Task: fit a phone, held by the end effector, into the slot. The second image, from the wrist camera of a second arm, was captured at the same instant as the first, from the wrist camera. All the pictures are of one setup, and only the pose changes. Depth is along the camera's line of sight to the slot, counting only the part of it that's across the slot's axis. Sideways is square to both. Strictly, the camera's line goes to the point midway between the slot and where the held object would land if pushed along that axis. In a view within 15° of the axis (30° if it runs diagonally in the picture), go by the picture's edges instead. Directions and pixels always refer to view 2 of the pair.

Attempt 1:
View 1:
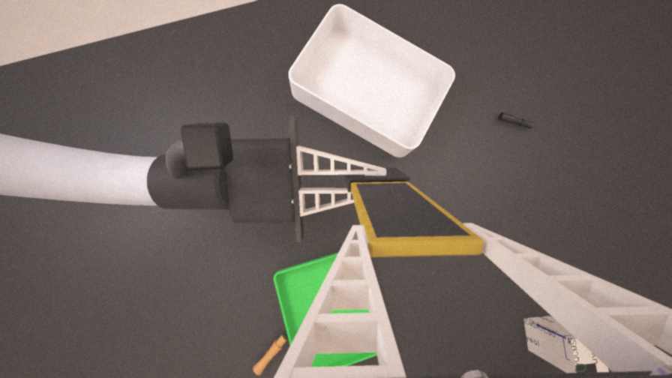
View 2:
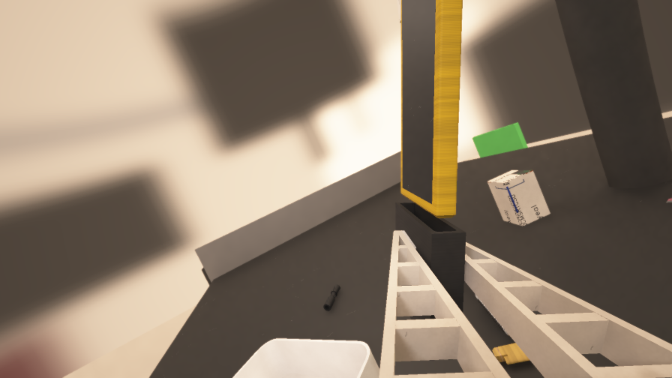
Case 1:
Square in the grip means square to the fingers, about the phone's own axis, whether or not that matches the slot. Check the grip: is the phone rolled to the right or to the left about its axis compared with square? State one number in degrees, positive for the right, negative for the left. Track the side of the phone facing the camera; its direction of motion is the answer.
0
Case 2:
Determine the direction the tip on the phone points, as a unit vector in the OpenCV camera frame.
[0.04, 0.99, 0.15]

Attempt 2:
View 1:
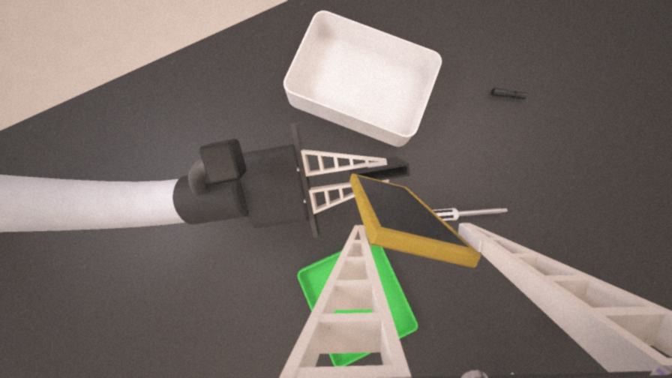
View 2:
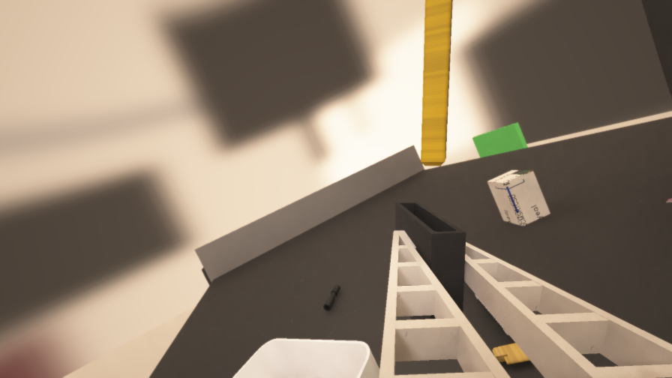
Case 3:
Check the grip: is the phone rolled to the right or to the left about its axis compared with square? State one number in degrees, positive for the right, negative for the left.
-16
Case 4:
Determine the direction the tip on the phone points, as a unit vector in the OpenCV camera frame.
[0.02, 0.99, 0.14]

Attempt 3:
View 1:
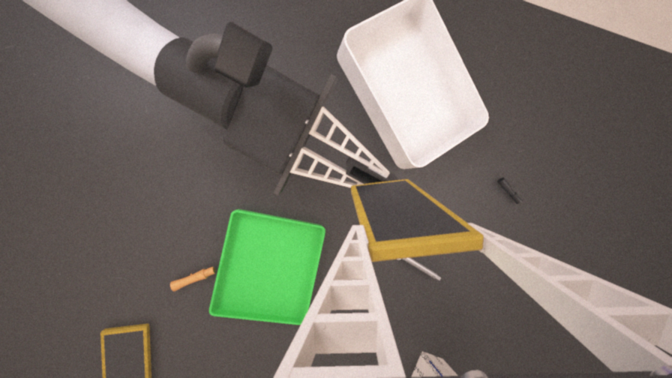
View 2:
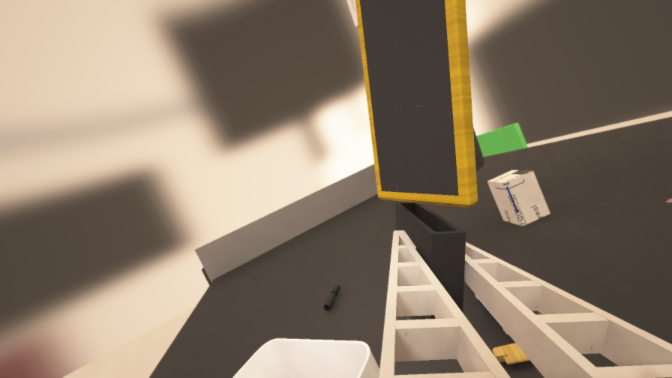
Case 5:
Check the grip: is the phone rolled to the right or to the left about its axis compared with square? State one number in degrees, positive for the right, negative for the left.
+6
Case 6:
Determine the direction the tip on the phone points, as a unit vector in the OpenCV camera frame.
[0.14, 0.98, 0.14]

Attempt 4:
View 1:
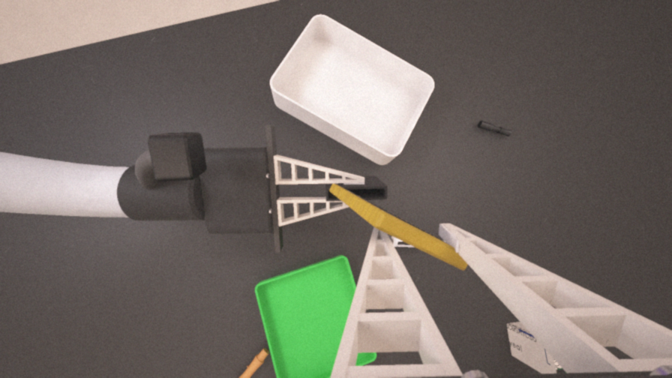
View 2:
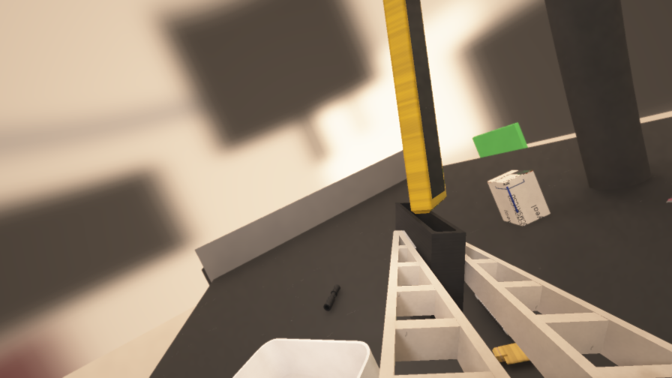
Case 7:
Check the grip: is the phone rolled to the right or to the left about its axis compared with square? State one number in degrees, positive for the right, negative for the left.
-29
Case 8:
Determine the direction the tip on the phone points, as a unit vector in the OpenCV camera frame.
[0.13, 0.99, 0.01]

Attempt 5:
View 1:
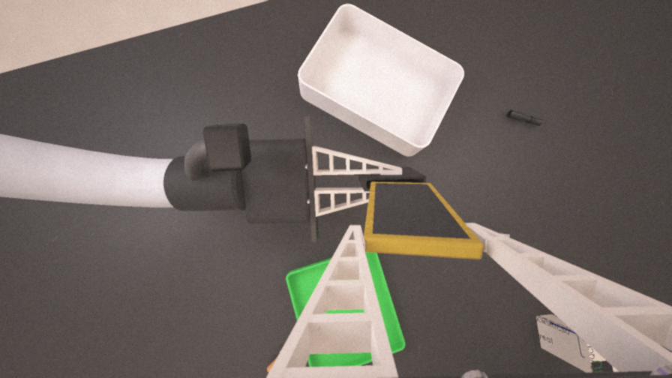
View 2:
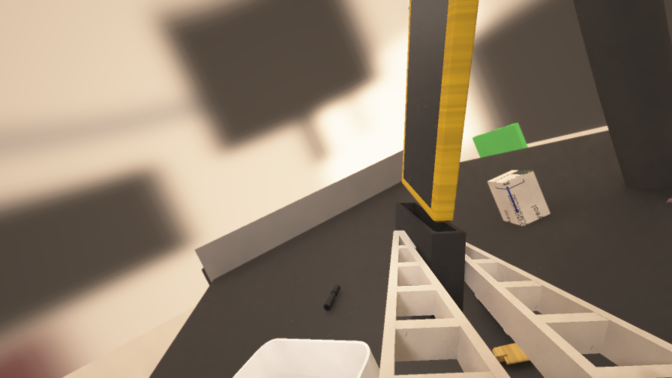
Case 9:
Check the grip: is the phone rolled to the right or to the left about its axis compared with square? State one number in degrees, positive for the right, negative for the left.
0
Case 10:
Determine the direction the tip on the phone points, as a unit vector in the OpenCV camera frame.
[0.04, 0.94, 0.32]
